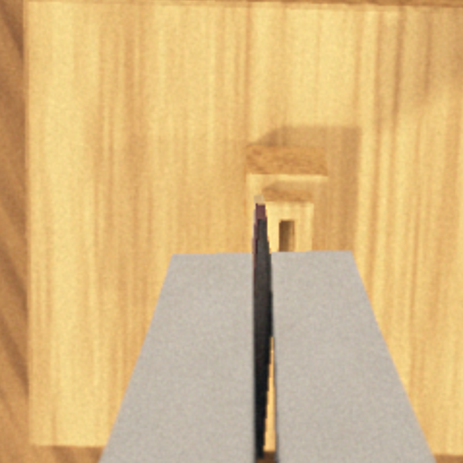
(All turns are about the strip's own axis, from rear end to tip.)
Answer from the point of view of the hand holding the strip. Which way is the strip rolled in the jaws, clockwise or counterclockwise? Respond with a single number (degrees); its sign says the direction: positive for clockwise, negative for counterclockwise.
5
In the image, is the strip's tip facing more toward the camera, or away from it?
Away
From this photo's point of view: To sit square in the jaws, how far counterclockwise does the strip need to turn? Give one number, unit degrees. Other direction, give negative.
5
